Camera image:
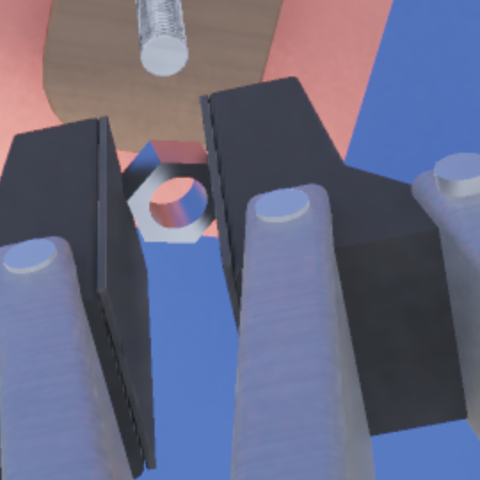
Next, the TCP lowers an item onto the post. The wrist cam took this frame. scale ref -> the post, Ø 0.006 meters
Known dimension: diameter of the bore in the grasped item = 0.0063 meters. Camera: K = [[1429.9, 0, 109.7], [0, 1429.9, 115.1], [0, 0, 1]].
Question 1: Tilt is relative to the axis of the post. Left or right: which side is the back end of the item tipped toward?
Right

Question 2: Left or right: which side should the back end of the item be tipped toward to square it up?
Left

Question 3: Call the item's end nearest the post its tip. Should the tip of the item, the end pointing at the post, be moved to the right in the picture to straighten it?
Yes

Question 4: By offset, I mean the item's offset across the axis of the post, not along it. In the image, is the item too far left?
Yes

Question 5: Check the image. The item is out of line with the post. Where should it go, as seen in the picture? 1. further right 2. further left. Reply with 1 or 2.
1
